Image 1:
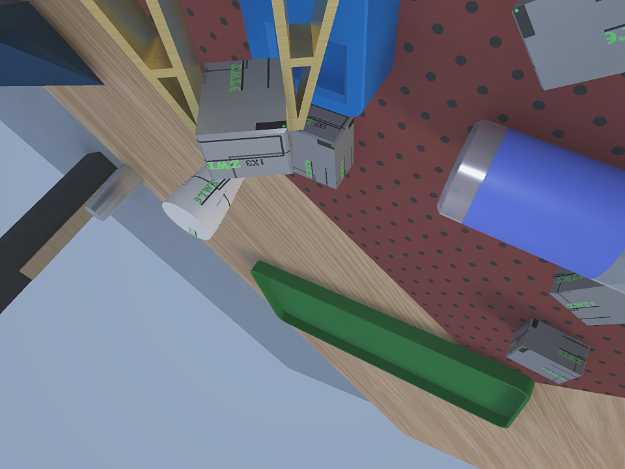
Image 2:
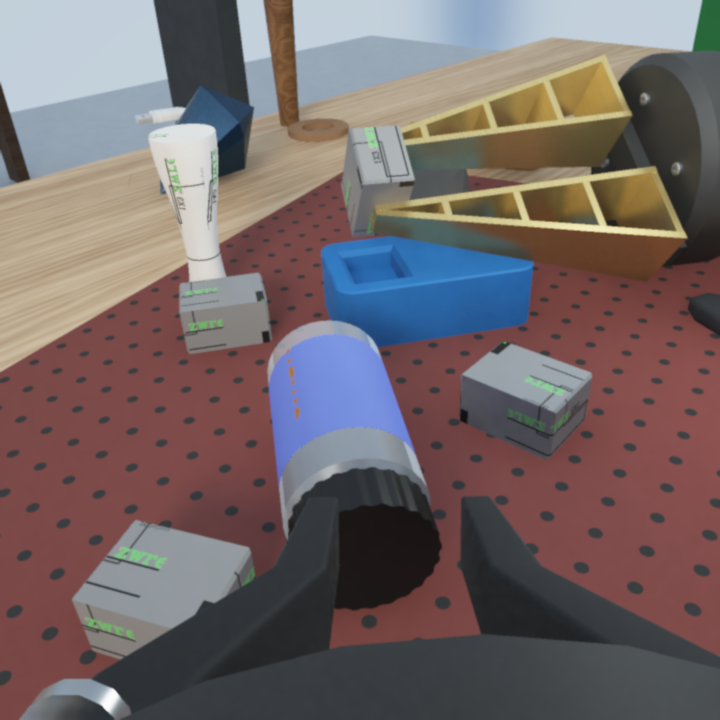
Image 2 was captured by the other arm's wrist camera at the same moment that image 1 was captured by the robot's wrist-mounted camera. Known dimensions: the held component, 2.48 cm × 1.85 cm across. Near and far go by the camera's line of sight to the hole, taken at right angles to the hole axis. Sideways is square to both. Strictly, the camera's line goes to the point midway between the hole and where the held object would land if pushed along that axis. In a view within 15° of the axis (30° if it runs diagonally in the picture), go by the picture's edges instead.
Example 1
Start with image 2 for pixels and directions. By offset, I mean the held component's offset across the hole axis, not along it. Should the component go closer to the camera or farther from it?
Closer
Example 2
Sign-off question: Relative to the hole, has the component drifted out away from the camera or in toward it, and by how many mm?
Out away from the camera, 11.3 mm
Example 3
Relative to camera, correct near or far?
Near
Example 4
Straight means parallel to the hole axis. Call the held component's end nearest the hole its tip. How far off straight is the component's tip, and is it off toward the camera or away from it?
31.8°, away from the camera
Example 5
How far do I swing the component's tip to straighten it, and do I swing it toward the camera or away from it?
31.8°, toward the camera
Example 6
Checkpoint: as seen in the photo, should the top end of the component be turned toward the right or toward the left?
left
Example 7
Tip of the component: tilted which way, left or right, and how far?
8.9° to the left
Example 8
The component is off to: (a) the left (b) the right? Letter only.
a
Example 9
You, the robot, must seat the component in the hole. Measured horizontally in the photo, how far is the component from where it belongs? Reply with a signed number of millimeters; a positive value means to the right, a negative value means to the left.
-0.8 mm
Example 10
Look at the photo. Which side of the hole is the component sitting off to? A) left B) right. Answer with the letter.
A
